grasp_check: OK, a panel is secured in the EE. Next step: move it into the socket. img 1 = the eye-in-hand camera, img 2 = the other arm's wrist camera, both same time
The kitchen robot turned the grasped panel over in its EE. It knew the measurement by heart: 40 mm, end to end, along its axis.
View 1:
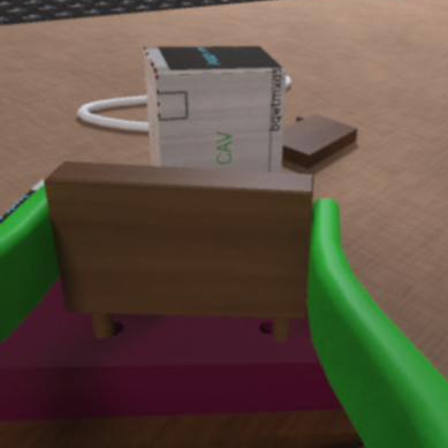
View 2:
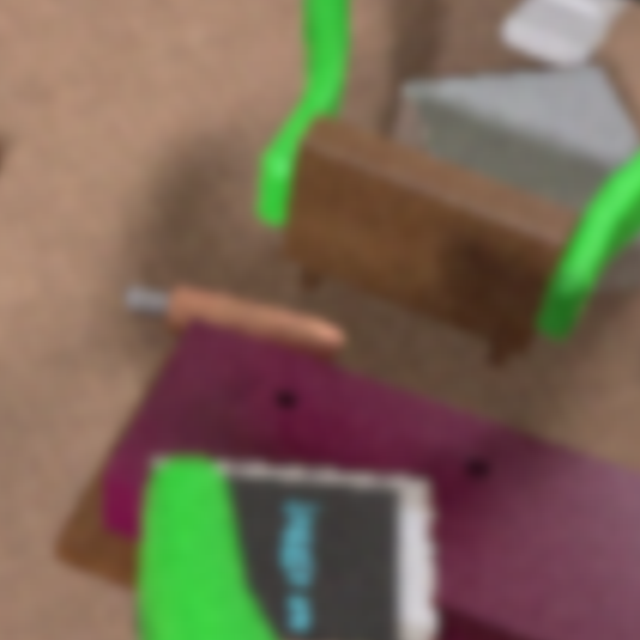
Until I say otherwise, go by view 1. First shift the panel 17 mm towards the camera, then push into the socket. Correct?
Not yet. That move goes the wrong way. Swing the panel's top 3 deg towards the camera, pivoting on its bottom. Roll it 4 deg counterclockwise, as seen from its top. Move the panel 17 mm away from the camera. Then guide it straight in.
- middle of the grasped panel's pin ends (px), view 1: [194, 335]
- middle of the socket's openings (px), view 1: [192, 328]
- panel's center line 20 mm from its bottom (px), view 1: [191, 262]
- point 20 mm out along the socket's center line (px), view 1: [190, 267]
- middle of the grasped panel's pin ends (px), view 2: [401, 322]
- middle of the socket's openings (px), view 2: [379, 433]
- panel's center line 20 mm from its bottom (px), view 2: [418, 253]
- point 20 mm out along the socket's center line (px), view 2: [394, 366]
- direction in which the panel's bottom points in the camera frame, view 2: [-0.04, 0.60, 0.80]
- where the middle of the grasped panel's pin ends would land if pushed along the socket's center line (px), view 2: [391, 368]
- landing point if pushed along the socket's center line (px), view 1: [196, 378]
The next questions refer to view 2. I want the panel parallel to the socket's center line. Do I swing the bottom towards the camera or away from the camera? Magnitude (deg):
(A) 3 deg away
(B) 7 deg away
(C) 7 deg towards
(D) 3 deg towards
D
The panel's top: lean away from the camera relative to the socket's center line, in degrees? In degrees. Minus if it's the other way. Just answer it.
-3
